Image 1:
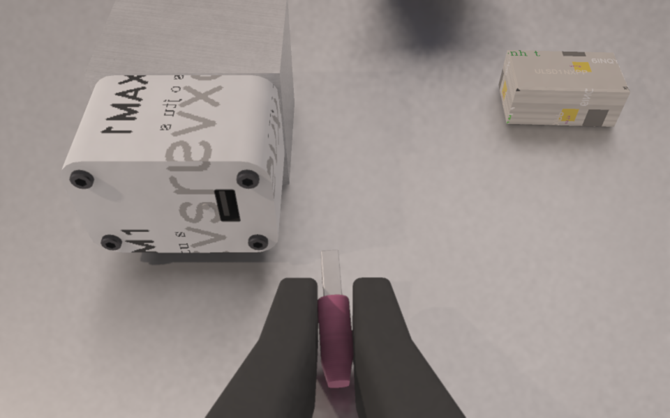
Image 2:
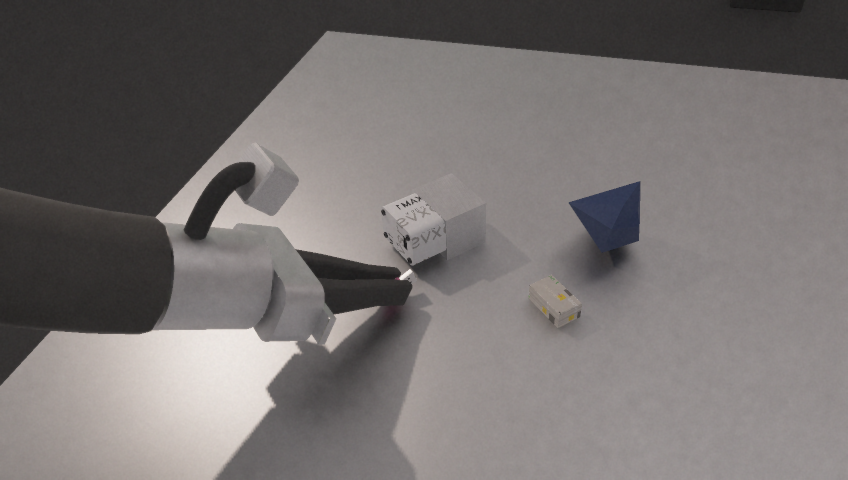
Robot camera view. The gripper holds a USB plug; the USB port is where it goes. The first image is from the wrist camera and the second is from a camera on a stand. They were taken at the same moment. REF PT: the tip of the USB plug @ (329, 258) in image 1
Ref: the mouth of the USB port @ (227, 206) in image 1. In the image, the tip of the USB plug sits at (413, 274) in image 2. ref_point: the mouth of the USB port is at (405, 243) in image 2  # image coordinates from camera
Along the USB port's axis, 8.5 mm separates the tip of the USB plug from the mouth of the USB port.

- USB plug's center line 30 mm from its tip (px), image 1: (338, 377)
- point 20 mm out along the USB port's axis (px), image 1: (217, 271)
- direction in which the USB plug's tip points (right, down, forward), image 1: [-0.07, -0.90, 0.42]
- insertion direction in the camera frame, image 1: [0.00, -0.77, 0.64]
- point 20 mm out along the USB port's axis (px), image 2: (384, 252)
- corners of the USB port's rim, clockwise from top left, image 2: (403, 235), (406, 239), (407, 250), (404, 247)
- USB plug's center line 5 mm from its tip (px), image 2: (408, 278)
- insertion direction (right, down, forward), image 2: [0.85, -0.38, 0.37]
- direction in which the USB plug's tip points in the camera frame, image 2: [0.76, -0.60, 0.24]
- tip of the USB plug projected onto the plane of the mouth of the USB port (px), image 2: (422, 270)
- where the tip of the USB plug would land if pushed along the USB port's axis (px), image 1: (329, 232)

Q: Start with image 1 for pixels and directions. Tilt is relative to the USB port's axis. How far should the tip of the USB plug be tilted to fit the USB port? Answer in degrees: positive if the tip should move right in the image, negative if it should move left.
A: +6°

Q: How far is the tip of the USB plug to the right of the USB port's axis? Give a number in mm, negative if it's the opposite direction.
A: 26.8

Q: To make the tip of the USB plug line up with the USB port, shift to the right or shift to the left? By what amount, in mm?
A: left, 26.8 mm

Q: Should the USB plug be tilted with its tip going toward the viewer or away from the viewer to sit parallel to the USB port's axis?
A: away

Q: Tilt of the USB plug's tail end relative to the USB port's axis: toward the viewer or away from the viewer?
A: away

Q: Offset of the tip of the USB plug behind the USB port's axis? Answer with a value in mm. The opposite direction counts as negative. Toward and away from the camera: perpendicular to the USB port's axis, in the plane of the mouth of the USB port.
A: 7.7

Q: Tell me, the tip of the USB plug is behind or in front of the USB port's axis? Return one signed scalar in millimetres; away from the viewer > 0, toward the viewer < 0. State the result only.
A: 7.7

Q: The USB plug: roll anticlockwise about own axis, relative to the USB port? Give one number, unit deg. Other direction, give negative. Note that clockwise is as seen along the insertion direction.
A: 0
